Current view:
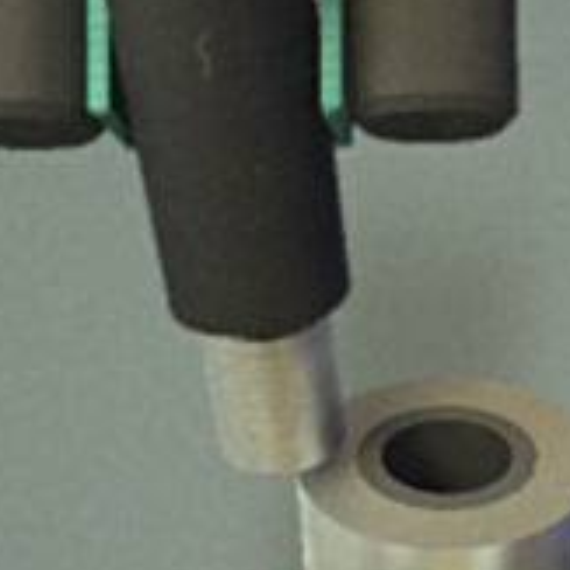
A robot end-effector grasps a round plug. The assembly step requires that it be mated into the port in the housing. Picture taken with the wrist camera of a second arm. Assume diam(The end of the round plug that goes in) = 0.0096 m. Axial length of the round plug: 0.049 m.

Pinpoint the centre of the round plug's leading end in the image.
(286,453)
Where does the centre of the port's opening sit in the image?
(446,455)
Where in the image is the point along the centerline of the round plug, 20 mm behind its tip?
(247,215)
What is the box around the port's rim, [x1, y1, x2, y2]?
[380, 419, 513, 494]
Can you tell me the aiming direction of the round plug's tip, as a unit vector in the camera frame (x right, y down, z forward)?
[0.07, 0.83, 0.55]
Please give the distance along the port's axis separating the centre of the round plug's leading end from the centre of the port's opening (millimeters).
0.4
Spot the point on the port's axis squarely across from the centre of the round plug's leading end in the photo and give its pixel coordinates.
(446,451)
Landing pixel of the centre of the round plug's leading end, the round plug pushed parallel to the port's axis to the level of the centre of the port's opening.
(287,456)
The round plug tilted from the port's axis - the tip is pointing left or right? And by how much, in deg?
3.5° right
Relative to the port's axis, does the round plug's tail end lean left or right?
Left
